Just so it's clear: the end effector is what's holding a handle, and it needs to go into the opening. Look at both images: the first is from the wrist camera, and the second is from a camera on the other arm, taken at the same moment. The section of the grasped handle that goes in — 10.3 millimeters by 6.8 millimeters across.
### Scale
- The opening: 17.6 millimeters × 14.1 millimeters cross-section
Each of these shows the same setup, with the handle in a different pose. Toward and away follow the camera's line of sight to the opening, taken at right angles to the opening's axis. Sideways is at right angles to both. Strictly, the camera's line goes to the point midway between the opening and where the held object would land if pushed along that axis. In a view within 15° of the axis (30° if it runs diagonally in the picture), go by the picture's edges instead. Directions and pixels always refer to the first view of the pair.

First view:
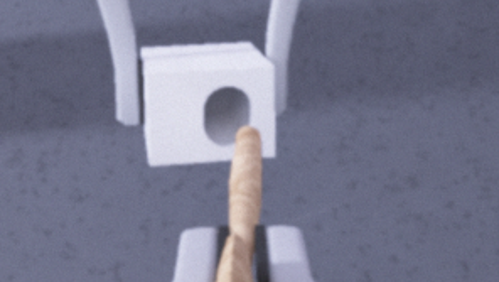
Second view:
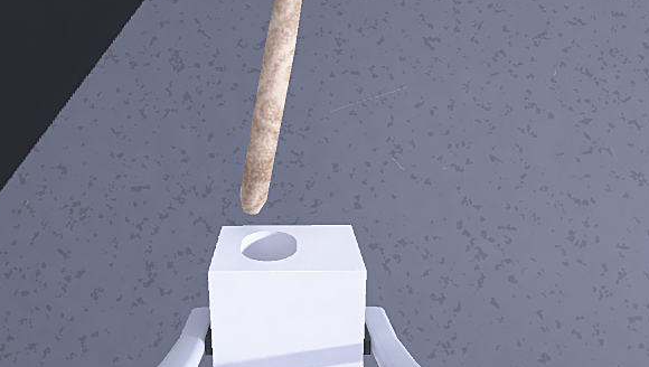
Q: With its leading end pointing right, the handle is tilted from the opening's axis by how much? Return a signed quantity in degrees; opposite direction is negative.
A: 9
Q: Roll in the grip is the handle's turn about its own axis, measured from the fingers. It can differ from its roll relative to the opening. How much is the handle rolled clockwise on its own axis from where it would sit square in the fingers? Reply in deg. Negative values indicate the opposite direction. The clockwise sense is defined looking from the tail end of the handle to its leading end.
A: 0
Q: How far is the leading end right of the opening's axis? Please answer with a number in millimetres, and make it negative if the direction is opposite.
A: 2
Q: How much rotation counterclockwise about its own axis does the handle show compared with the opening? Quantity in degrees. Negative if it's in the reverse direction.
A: 0
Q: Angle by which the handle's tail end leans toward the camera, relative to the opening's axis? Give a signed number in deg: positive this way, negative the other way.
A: 7
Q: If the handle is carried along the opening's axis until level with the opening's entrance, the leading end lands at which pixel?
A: (244, 132)
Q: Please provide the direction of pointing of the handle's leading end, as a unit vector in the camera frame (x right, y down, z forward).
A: [0.04, -0.08, 1.00]

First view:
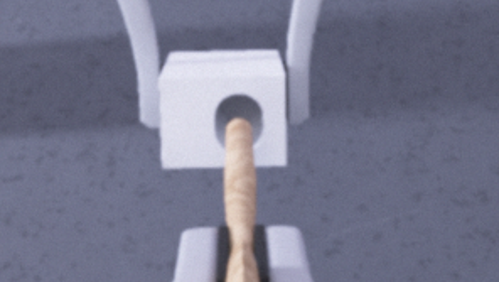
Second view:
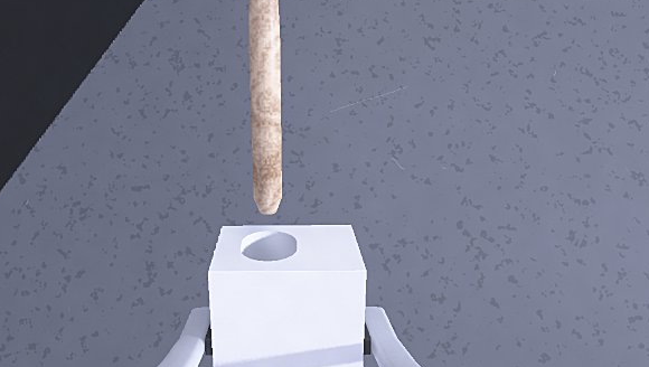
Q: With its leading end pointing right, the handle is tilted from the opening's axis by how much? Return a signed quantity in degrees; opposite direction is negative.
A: 0
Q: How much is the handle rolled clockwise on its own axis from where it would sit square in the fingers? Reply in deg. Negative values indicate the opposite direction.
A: 0
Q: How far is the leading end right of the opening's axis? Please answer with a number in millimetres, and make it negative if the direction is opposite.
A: 0
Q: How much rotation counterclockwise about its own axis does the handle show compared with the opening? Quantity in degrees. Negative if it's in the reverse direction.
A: 0
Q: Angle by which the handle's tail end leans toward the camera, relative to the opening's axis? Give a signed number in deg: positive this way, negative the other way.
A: 0
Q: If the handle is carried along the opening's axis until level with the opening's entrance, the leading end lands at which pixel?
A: (239, 123)
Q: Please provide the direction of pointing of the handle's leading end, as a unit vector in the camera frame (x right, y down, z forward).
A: [0.00, -0.11, 0.99]
